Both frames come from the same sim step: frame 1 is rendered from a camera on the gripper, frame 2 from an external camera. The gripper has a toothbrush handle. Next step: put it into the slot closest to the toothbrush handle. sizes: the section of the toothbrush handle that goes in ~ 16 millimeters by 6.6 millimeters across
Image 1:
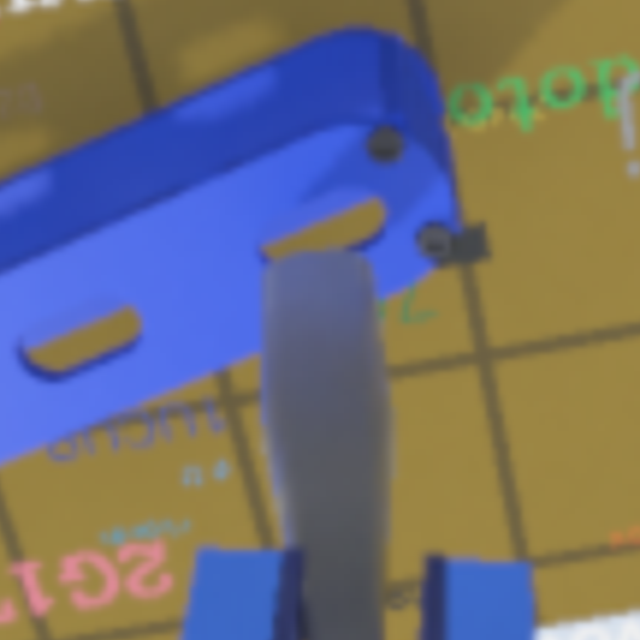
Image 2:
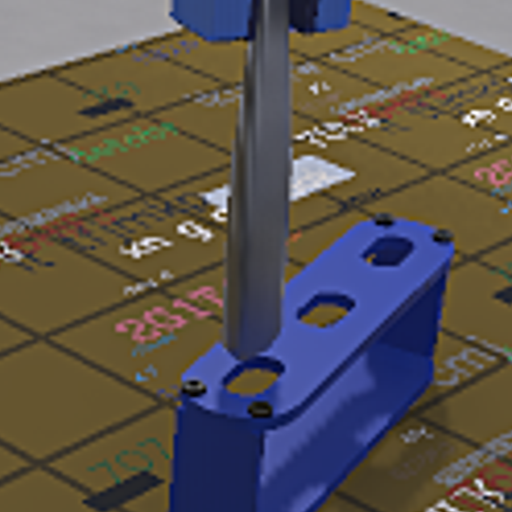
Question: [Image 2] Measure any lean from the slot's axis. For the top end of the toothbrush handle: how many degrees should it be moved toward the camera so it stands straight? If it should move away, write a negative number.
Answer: -2°
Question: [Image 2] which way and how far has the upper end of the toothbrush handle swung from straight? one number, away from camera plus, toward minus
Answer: -2°
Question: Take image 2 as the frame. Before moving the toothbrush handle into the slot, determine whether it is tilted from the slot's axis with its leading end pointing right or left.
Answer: right
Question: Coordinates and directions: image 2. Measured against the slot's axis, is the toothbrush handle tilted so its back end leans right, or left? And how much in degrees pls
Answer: left, 2°
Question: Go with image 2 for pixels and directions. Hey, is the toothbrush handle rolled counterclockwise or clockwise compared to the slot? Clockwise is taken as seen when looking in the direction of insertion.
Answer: clockwise
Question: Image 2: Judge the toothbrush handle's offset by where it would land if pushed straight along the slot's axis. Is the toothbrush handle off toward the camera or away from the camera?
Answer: away from the camera
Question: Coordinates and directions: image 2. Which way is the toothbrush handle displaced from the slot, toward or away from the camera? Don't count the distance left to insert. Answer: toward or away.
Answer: away
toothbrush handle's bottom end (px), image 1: [316, 263]
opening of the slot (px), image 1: [321, 233]
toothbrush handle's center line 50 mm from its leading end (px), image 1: [331, 461]
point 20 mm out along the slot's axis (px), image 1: [319, 300]
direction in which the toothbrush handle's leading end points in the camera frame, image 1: [-0.10, -0.45, 0.89]
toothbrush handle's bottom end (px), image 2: [250, 352]
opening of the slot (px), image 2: [253, 375]
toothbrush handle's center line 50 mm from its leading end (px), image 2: [262, 145]
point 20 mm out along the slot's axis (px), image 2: [261, 295]
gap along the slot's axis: 4 mm
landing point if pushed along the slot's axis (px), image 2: [248, 369]
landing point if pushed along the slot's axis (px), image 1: [316, 249]
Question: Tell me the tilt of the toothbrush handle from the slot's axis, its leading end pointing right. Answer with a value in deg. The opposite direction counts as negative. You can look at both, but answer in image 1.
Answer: -3
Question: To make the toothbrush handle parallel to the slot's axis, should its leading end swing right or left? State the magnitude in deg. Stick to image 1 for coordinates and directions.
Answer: right, 3°
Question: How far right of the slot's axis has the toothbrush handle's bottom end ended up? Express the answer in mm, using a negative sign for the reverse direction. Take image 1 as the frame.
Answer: -1
